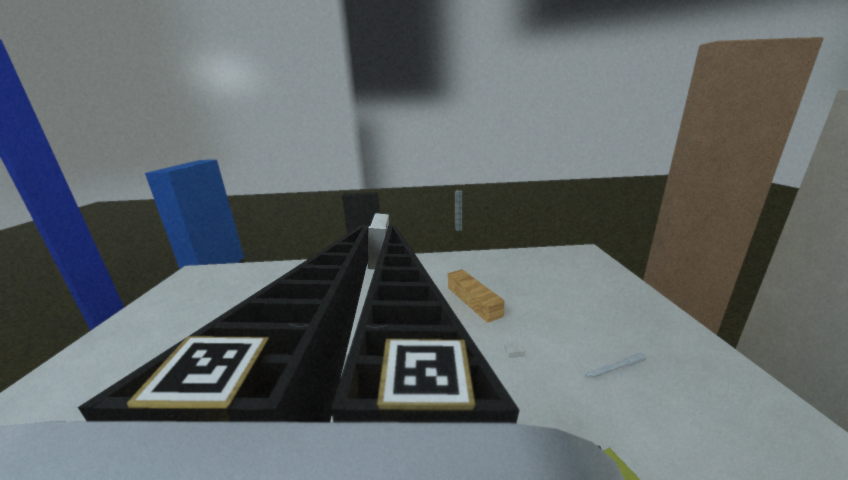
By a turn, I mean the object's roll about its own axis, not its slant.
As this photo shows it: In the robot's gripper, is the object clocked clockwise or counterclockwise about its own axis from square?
clockwise
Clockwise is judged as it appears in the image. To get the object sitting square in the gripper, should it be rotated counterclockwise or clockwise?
counterclockwise
